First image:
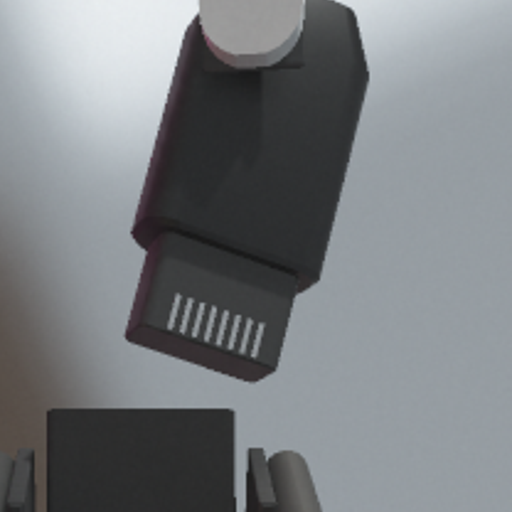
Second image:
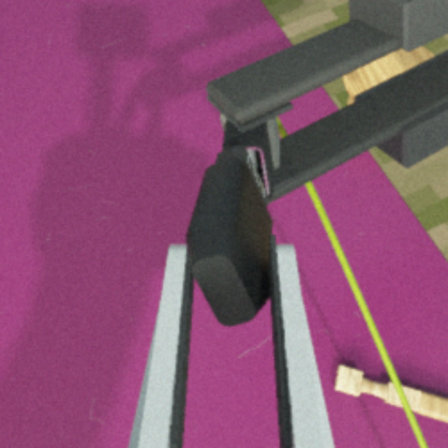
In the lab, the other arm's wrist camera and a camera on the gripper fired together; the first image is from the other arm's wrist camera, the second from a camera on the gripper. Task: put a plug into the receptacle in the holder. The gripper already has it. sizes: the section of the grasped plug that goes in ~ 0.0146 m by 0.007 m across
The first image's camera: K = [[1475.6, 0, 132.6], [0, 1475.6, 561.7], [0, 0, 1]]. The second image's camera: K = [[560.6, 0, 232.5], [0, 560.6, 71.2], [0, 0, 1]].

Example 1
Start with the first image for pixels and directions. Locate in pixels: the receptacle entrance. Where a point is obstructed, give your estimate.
(140, 422)
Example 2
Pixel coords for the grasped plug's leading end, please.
(199, 355)
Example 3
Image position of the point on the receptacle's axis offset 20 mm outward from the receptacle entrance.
(140, 227)
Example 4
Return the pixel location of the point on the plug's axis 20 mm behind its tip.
(247, 168)
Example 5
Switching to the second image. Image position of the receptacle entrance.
(248, 173)
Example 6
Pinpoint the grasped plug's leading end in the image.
(242, 175)
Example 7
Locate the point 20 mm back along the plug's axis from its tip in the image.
(234, 226)
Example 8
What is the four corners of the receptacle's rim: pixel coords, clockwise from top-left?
(227, 150), (259, 148), (267, 195), (237, 197)
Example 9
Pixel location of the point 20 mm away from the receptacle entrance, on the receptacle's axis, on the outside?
(243, 239)
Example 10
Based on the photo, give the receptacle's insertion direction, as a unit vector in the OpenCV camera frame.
[0.07, -0.53, 0.84]
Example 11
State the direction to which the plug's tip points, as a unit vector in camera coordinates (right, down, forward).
[0.09, -0.31, 0.95]
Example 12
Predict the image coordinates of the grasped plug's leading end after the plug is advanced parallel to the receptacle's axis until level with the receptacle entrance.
(244, 155)
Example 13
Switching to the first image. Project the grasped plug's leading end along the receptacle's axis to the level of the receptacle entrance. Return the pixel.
(199, 423)
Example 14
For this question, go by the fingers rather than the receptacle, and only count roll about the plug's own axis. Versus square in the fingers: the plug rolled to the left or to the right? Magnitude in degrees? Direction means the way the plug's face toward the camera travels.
23.8° right
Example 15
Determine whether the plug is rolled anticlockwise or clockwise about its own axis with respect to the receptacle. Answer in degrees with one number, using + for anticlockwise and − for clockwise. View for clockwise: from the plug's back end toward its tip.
16.1
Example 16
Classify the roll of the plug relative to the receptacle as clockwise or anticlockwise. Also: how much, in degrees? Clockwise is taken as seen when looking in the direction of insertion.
16.1° anticlockwise
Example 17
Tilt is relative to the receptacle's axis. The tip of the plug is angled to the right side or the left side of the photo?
It is angled to the left side.
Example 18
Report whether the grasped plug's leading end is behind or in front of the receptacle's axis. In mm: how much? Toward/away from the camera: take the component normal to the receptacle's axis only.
0 mm
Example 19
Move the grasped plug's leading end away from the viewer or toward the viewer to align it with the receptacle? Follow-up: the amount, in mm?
0 mm
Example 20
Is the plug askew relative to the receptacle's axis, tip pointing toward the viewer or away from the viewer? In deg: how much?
0.5° away
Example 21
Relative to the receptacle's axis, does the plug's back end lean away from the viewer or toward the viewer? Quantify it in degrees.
0.5° toward
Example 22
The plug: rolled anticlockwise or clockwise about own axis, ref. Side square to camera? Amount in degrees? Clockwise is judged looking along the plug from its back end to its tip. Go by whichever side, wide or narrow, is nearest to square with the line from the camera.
14.3° anticlockwise
